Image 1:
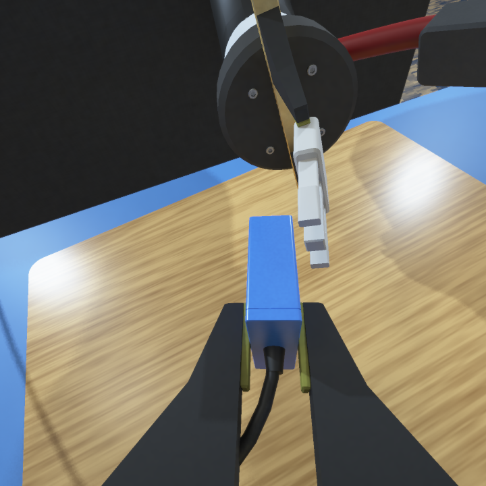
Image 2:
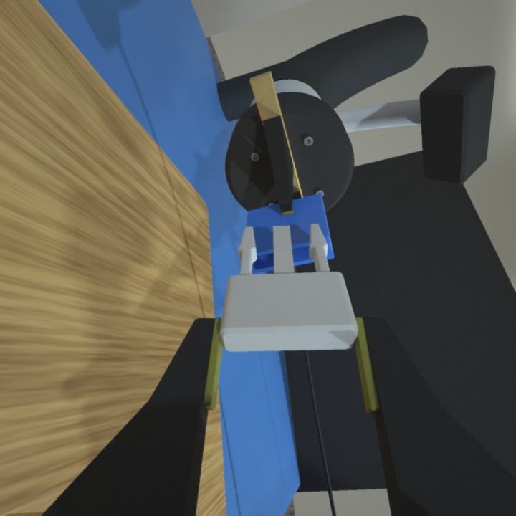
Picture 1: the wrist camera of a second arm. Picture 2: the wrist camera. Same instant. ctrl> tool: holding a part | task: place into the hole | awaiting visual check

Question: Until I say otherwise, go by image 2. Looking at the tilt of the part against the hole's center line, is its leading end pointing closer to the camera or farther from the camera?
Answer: farther
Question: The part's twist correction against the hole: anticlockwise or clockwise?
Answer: The twist correction is anticlockwise.
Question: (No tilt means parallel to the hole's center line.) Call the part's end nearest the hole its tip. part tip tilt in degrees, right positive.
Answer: -2
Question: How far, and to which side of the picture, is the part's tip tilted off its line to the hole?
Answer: 2° to the left
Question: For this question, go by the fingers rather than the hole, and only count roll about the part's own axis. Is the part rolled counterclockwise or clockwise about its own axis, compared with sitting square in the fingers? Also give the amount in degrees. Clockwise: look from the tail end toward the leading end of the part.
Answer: 0°
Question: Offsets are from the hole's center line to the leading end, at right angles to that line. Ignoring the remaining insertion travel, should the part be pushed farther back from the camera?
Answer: Yes.
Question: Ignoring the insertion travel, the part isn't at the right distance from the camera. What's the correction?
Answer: Move it farther from the camera.
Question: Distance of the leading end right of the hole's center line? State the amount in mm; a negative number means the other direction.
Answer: -2.4
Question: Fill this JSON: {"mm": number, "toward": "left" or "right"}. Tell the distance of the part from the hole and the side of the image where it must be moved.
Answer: {"mm": 2.4, "toward": "right"}
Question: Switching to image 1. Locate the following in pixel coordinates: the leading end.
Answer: [315, 246]
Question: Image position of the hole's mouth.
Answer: [271, 253]
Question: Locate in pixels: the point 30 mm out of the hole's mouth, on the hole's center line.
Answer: [270, 194]
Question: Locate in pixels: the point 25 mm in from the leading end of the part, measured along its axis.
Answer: [313, 194]
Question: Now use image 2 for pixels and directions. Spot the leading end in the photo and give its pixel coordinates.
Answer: [281, 232]
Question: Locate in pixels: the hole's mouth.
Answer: [288, 256]
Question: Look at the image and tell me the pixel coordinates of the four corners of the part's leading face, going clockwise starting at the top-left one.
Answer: [244, 226], [318, 223], [317, 237], [246, 241]
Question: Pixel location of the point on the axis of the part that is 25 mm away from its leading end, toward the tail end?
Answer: [284, 275]
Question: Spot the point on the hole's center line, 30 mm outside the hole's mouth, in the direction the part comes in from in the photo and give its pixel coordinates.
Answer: [290, 315]
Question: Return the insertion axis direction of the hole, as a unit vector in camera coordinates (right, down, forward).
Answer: [0.05, -0.69, 0.73]
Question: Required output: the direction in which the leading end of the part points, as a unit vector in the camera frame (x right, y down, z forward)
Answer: [0.03, -0.62, 0.79]
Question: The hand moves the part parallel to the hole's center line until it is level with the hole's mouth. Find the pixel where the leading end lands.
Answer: [281, 229]
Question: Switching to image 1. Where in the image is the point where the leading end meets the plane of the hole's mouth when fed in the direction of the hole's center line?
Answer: [315, 250]
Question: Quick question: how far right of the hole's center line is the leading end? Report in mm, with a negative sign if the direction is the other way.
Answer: 14.8
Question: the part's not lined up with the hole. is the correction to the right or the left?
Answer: to the left
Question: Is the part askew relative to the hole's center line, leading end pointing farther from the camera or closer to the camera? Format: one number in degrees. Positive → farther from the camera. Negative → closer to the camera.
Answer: 2
